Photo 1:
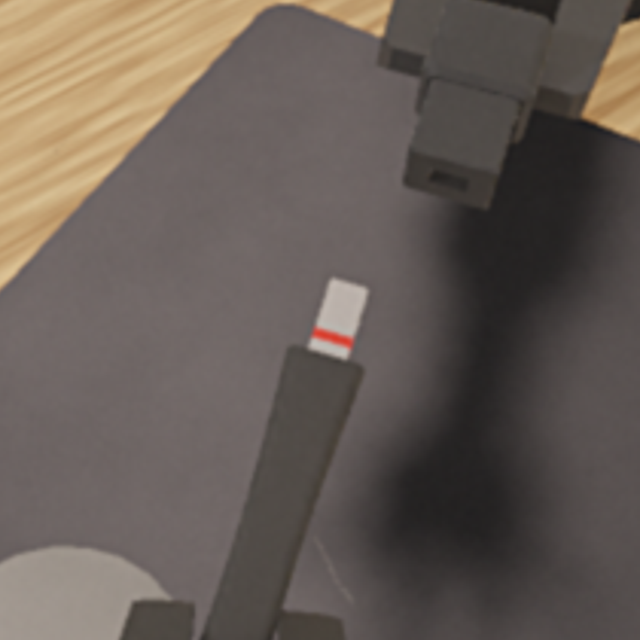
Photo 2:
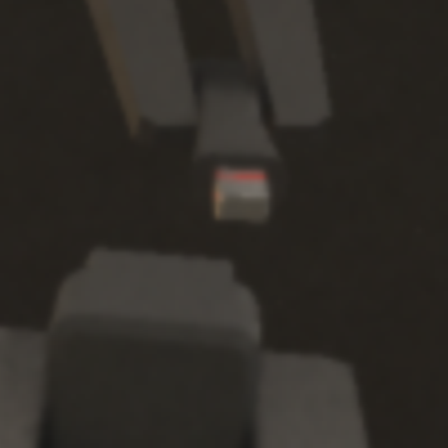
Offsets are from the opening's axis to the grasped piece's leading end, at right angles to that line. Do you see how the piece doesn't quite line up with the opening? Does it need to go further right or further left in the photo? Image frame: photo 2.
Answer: It needs to go further left.
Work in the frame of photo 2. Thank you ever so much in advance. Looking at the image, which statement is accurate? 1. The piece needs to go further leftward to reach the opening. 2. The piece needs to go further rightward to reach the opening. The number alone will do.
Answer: 1
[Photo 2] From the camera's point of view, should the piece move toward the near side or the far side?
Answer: Toward the far side.
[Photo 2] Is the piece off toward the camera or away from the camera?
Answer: toward the camera
